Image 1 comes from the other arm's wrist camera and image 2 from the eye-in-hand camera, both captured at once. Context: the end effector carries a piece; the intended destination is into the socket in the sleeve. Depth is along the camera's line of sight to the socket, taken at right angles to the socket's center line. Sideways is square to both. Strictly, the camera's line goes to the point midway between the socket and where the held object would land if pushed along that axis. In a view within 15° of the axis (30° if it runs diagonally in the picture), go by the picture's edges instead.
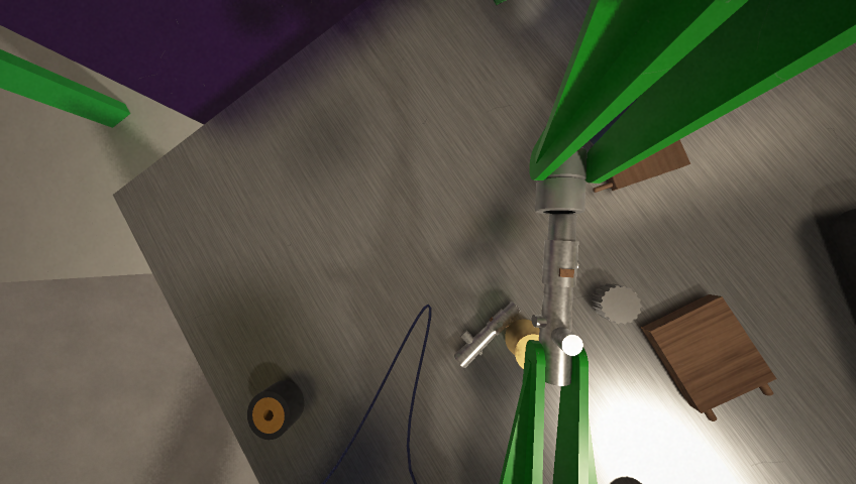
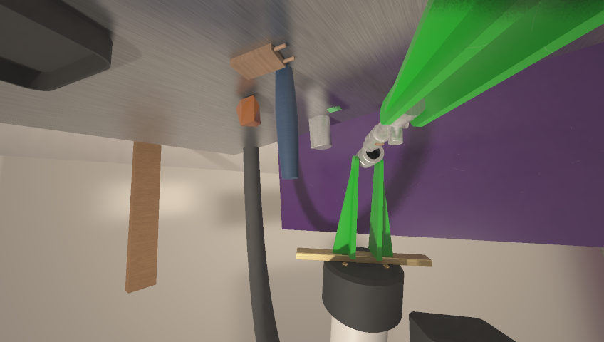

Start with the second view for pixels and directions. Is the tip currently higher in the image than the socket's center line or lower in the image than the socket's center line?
higher
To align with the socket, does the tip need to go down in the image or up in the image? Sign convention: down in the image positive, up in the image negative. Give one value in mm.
5.0
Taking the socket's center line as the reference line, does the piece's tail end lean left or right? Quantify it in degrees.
0°
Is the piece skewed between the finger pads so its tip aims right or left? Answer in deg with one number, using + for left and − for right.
0
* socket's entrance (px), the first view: [558, 212]
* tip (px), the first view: [562, 214]
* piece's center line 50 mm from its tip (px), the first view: [555, 337]
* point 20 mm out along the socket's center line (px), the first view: [556, 263]
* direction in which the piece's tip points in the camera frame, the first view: [0.06, -1.00, -0.01]
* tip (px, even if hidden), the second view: [368, 145]
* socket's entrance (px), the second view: [373, 152]
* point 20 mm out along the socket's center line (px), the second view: [382, 145]
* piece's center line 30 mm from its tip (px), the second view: [382, 131]
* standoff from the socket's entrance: 0.4 mm
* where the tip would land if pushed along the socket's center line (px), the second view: [368, 146]
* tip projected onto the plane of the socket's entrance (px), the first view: [562, 213]
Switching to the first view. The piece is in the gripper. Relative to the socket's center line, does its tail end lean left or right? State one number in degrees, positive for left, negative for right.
1
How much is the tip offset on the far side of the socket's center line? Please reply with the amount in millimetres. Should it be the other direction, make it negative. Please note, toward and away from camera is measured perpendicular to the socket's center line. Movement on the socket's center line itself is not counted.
5.9
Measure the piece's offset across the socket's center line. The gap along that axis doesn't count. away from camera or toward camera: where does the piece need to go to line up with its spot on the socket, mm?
toward camera, 5.9 mm
